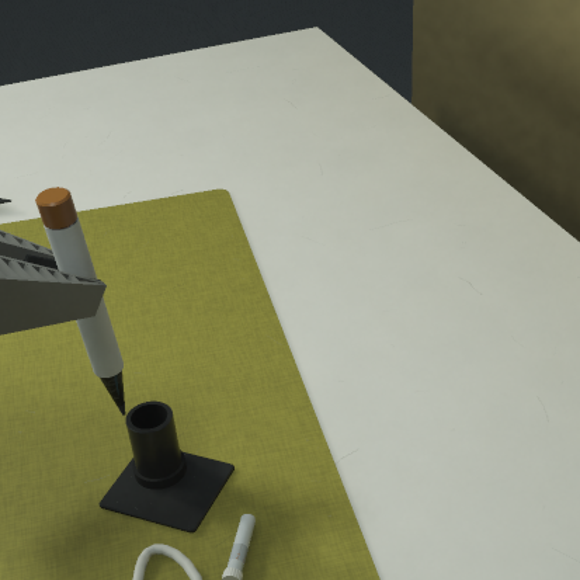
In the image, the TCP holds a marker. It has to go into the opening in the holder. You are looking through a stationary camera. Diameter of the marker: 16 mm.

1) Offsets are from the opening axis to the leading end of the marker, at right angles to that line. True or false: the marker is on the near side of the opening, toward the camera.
True
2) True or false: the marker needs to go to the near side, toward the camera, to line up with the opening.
False
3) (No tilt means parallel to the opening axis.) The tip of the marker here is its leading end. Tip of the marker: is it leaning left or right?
Right.
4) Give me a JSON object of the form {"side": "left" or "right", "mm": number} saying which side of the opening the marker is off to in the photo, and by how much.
{"side": "left", "mm": 13.1}
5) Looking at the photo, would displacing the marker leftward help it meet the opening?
No
